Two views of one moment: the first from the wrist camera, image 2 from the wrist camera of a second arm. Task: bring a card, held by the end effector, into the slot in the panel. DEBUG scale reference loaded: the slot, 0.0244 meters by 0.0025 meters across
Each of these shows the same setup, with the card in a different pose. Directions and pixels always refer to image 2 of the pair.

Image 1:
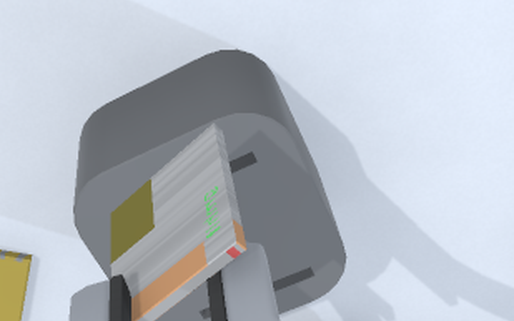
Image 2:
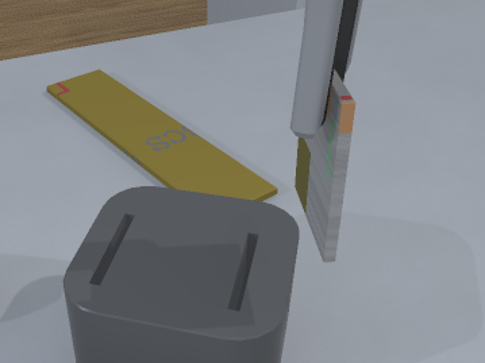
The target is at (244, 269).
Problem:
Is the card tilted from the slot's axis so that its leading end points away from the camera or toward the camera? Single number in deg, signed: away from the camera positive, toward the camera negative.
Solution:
0

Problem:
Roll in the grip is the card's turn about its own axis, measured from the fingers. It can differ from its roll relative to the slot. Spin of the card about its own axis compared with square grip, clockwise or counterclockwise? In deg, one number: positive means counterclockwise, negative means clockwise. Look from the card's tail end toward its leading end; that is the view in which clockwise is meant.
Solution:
+27

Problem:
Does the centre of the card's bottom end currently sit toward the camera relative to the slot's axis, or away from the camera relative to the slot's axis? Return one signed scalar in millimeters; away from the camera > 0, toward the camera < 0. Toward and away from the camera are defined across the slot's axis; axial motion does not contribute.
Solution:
-0.1

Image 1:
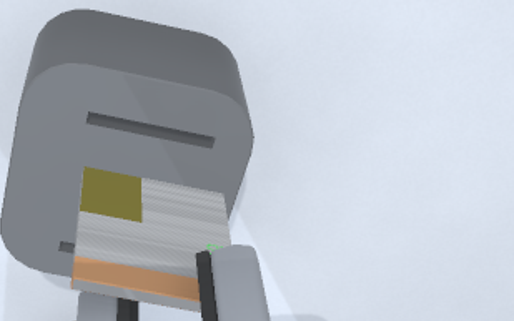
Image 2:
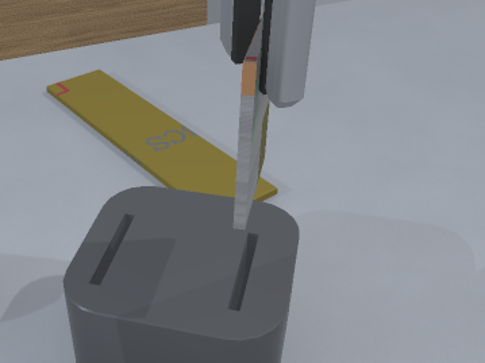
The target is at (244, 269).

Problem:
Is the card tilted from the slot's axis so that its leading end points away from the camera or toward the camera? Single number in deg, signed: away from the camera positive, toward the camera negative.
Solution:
0

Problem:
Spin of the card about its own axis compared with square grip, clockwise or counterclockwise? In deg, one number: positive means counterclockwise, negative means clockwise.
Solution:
-32

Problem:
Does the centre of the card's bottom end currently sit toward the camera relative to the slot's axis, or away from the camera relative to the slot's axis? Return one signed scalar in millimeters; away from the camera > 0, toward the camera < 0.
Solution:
0.0

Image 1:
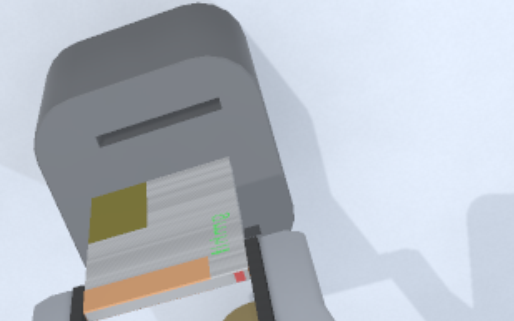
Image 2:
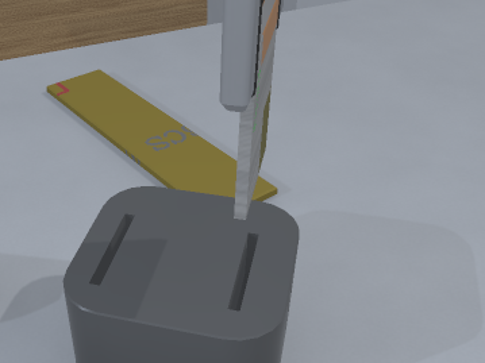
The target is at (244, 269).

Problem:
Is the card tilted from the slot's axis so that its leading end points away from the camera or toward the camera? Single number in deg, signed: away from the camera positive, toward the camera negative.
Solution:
0

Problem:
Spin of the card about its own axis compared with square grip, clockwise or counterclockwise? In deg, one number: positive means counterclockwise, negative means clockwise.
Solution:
0

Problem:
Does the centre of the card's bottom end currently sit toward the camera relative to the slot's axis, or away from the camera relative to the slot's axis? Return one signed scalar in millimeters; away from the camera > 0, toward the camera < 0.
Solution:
0.0

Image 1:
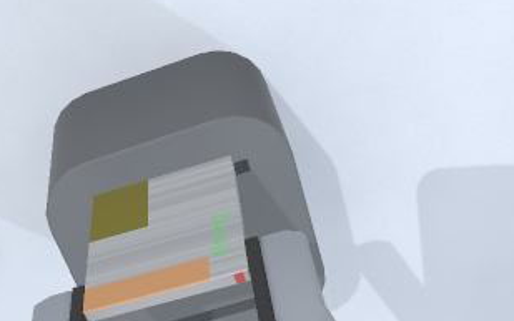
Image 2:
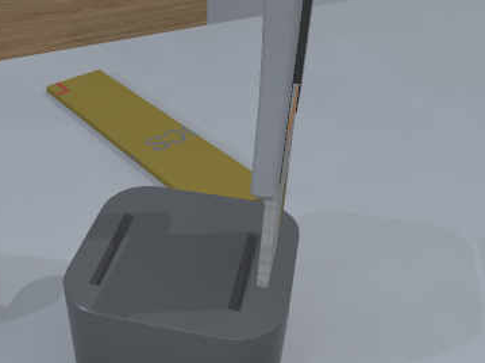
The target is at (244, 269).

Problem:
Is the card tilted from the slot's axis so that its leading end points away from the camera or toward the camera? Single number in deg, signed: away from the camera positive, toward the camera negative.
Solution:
-2

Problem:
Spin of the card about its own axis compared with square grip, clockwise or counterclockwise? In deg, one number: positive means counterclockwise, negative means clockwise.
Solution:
0

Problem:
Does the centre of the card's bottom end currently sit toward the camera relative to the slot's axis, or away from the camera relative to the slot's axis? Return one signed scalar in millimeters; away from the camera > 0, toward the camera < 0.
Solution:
+1.6

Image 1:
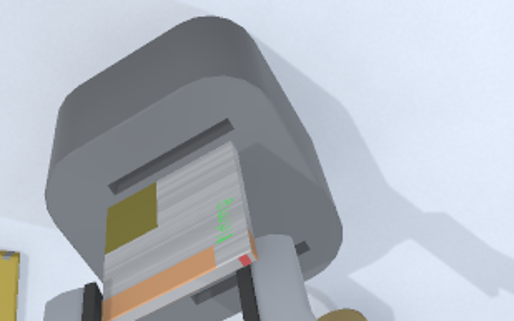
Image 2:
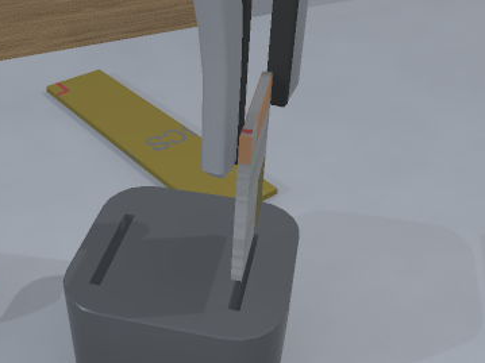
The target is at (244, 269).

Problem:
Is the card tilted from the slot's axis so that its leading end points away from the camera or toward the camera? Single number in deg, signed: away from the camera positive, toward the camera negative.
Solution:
0

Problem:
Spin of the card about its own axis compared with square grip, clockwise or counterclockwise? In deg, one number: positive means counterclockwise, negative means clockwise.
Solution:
+13

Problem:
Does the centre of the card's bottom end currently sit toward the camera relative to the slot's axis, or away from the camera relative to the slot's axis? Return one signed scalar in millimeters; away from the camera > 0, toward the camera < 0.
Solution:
0.0

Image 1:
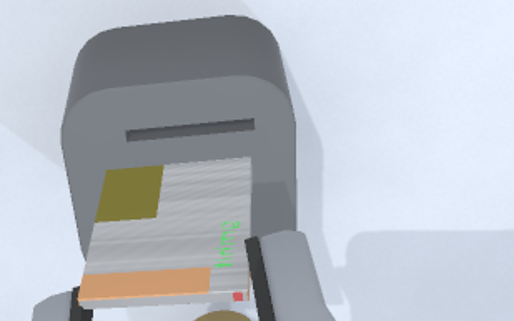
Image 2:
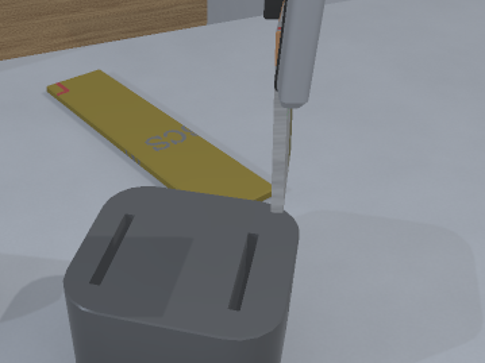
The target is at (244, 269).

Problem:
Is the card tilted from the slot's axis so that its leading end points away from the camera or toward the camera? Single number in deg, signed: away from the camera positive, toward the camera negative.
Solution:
-5

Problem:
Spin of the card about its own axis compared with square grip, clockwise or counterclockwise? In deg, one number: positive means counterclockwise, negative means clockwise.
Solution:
-9

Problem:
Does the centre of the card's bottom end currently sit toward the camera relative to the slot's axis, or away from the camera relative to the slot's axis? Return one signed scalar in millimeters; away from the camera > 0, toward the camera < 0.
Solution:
+1.2
